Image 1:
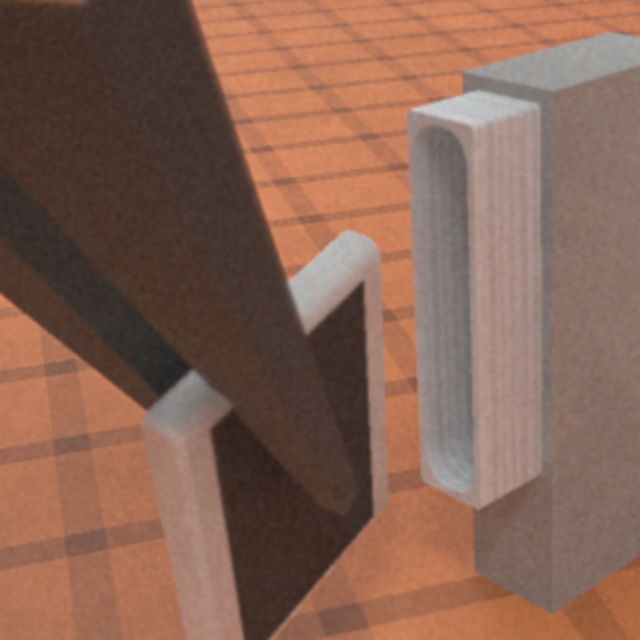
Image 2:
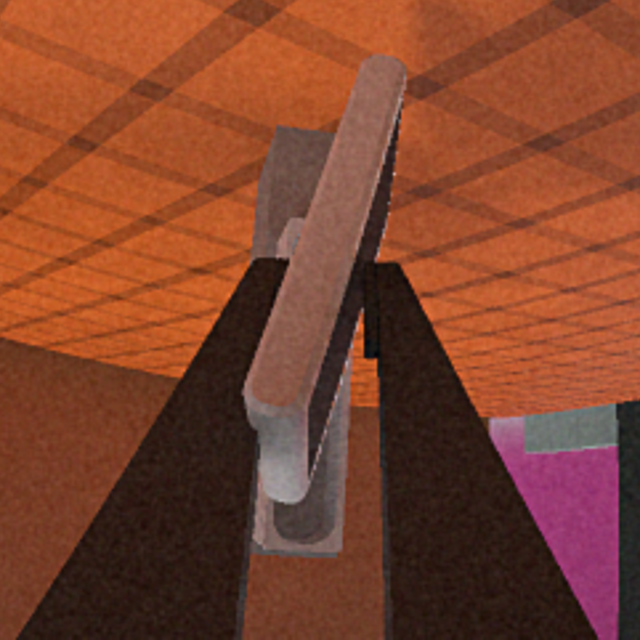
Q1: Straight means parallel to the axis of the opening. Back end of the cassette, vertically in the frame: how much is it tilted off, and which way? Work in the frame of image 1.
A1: 19°, down

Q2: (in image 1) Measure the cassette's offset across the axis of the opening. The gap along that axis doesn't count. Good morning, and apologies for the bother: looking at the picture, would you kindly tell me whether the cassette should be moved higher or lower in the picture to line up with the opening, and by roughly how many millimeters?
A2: Higher, by 4 mm

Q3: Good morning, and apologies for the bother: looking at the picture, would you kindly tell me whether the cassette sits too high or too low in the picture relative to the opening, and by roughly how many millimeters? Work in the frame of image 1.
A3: Too low, by 4 mm

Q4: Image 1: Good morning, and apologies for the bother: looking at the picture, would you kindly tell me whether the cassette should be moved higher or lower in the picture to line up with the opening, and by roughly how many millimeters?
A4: Higher, by 4 mm

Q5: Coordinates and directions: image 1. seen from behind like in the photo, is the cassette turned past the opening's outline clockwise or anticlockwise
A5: clockwise

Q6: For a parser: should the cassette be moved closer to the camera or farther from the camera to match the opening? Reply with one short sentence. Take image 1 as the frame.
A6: It should be moved closer to the camera.

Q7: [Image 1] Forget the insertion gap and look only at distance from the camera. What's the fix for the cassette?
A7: Move it toward the camera.

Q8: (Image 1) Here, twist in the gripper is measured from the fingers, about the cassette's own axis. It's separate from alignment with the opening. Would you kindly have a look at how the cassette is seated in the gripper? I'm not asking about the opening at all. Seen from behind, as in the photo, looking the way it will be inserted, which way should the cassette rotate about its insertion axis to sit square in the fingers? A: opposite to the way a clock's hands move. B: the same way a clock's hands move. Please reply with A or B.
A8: A

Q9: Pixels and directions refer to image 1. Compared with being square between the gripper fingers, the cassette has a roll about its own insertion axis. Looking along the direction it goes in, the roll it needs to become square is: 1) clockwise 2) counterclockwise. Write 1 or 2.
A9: 2

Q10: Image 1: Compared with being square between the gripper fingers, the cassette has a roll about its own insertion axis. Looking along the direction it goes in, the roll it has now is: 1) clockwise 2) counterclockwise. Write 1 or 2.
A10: 1
